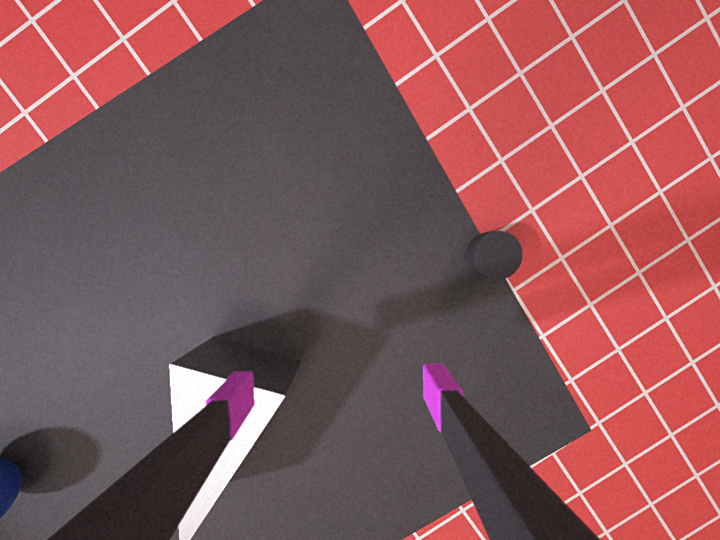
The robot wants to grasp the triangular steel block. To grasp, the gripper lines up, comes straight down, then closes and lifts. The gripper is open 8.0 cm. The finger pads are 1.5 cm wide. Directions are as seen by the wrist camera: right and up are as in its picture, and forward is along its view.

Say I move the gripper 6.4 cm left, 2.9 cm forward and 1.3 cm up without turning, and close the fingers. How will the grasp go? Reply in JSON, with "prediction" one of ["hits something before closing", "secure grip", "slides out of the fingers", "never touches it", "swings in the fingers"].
{"prediction": "slides out of the fingers"}

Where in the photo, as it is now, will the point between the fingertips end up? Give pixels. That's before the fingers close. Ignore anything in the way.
(232, 340)

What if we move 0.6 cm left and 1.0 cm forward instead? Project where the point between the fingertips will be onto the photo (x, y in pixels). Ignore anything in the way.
(328, 376)
